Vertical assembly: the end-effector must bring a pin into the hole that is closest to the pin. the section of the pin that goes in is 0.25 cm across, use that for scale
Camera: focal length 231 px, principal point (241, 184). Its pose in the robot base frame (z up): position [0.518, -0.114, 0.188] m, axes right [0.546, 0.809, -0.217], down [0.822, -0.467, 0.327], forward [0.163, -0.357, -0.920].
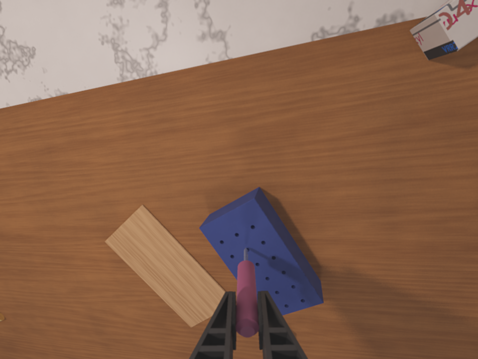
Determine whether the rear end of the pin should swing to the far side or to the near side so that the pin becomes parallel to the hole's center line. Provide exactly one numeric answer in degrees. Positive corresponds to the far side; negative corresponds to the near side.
6
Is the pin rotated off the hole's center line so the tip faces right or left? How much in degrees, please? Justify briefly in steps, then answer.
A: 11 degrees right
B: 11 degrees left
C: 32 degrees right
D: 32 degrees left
Tip at (245, 247)
50 mm back along its center line: (246, 304)
If it were straight, that would be at (225, 306)
The difference has a component of 19.8 px right
At about 2.07 px/mm, that's 19.8 / 2.07 = 9.6 mm
Its rear end leans asin(9.6 / 50) = 11° that way, so its tip points left
=> B
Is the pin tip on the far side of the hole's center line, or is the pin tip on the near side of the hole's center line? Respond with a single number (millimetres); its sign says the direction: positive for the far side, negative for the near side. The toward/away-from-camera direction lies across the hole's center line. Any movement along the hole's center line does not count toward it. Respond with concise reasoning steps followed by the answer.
Tip at (245, 247), hole at (247, 249)
Gap along the axis ≈ 1.5 mm
Pushed straight in, it lands at (246, 246)
Its miss has a component of 2.9 px to the near side
Scale that way ≈ 1.19 px/mm
Offset = 2.9 / 1.19 = 2.4 mm
=> -2.4
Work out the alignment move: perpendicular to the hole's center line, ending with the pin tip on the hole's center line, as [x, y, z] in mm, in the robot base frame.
[2.8, -0.9, 0.0]
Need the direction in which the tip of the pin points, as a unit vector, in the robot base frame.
[-0.08, -0.20, -0.98]
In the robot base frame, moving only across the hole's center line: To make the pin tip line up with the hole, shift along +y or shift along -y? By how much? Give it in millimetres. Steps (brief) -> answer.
Move right ≈ 1.6 mm, along [0.76, 0.65, 0.00]
Move to the far side ≈ 2.5 mm, along [0.65, -0.76, 0.00]
y: 1.6 × 0.65 + 2.5 × -0.76 = -0.9 mm
=> 0.9 mm -y
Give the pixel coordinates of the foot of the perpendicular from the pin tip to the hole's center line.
(246, 251)
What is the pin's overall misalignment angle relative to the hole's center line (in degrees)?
13
